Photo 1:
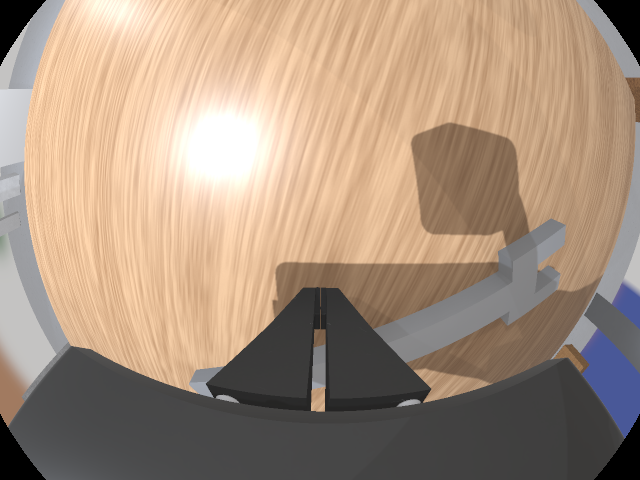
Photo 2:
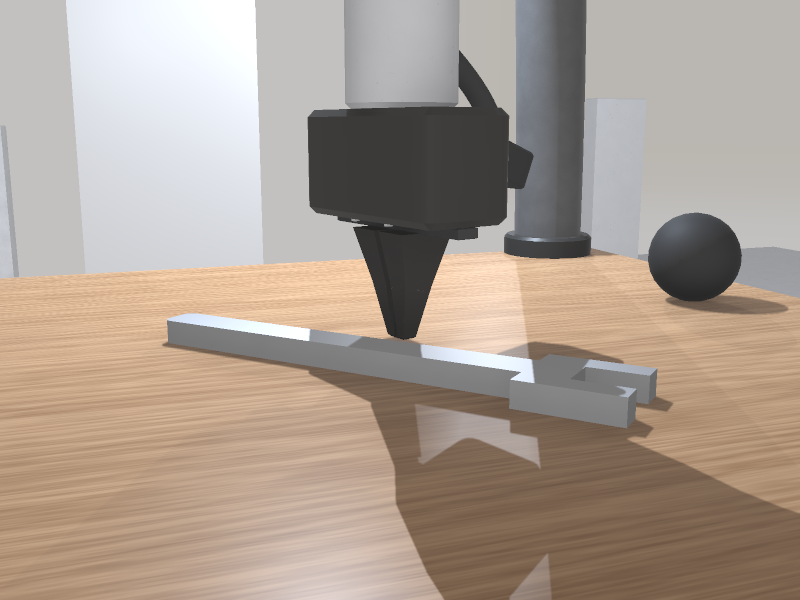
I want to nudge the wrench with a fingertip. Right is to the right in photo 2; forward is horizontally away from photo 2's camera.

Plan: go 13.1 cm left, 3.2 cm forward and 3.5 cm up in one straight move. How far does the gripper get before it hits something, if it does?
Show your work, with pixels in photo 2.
Path of the gripper's tip: (401, 336) to (193, 270)
Height above the table: 0.6 cm to 4.1 cm
Nothing is in the way.
Answer: All the way
